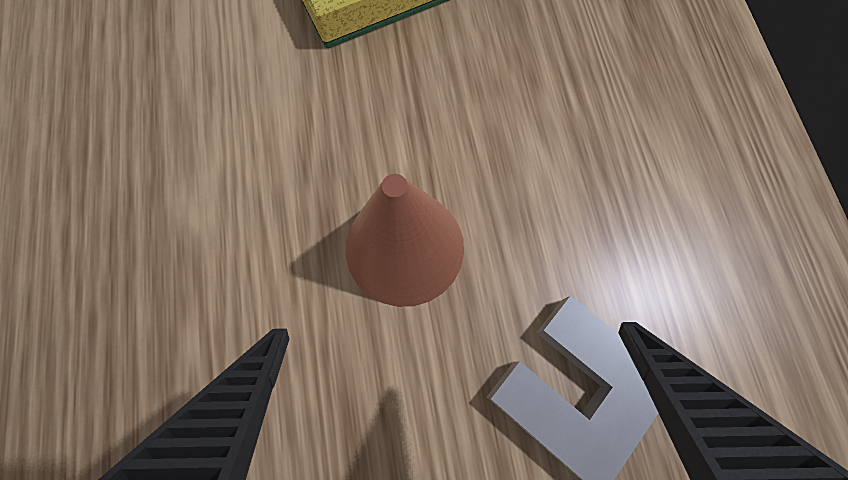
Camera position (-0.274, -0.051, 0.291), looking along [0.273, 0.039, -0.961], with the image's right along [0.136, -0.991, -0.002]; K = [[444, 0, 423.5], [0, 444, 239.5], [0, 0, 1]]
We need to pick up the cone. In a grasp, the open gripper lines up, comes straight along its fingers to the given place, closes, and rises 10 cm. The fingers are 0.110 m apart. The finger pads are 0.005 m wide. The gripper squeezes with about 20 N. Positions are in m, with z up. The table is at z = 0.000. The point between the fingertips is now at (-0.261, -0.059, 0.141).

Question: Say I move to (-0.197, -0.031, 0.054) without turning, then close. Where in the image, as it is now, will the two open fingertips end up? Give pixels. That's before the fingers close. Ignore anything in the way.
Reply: (310, 222) and (506, 219)

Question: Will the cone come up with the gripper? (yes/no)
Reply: yes
